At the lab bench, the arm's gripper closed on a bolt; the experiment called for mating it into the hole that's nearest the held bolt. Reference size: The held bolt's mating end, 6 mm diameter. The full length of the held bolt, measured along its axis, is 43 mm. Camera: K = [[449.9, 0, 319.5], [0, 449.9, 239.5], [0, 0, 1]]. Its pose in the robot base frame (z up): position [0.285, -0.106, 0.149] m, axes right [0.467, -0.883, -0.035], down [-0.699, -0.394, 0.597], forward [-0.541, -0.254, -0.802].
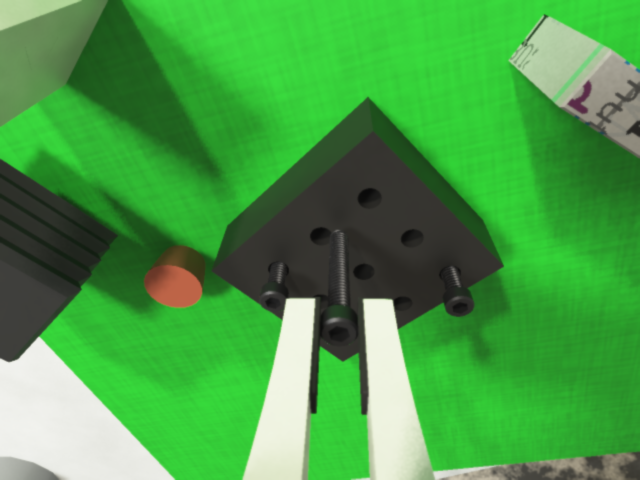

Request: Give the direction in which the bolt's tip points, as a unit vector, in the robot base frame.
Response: [-0.06, -0.03, -1.00]
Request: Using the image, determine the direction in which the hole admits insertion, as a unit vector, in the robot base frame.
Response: [0.00, 0.00, -1.00]
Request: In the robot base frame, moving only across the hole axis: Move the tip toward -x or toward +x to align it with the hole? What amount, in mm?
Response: -x, 6.2 mm
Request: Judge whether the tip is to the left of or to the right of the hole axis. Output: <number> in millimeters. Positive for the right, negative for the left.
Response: 5.8
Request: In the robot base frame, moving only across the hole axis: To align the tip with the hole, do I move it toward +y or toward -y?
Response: +y
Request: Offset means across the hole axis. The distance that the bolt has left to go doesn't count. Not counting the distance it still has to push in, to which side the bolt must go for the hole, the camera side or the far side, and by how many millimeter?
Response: To the far side, 4.0 mm.
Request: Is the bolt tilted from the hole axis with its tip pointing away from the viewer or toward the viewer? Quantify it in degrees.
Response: Away, 4°
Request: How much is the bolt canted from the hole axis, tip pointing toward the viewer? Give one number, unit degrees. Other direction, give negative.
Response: -4
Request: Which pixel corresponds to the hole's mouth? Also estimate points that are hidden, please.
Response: (321, 236)
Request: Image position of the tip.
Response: (339, 237)
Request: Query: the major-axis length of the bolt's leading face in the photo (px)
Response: 18 px
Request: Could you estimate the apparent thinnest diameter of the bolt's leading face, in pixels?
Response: 15 px
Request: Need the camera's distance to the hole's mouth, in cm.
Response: 15.0 cm
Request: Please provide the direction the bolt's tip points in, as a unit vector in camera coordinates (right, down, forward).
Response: [0.04, -0.54, 0.84]
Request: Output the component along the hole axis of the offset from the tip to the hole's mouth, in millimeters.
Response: 5.5 mm
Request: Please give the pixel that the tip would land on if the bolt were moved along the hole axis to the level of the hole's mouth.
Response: (339, 227)
